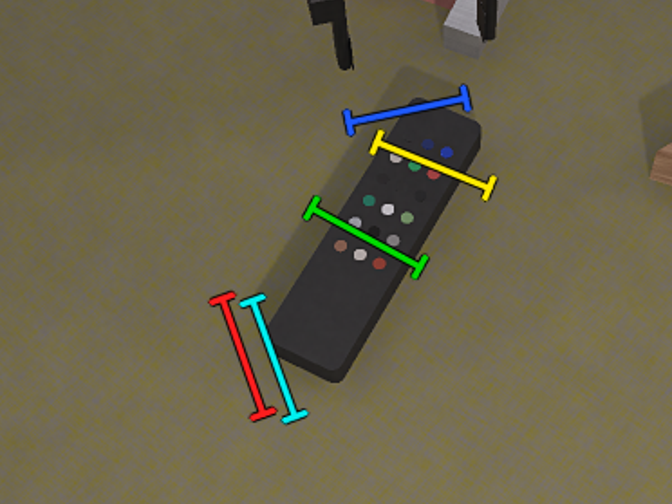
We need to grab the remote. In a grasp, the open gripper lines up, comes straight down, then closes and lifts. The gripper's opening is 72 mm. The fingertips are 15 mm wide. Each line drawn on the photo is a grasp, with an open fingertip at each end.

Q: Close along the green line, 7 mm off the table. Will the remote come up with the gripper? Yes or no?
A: Yes
